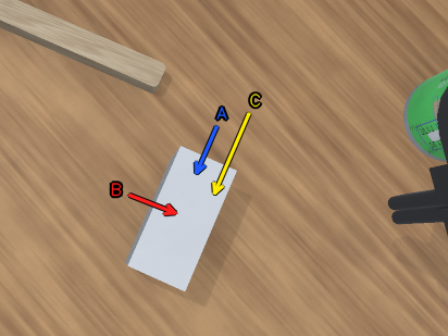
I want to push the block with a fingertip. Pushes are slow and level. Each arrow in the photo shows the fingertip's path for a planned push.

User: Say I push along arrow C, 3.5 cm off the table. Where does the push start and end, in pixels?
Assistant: From [248, 114] to [214, 193]

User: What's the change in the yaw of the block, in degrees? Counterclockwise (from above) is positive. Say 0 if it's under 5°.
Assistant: -10
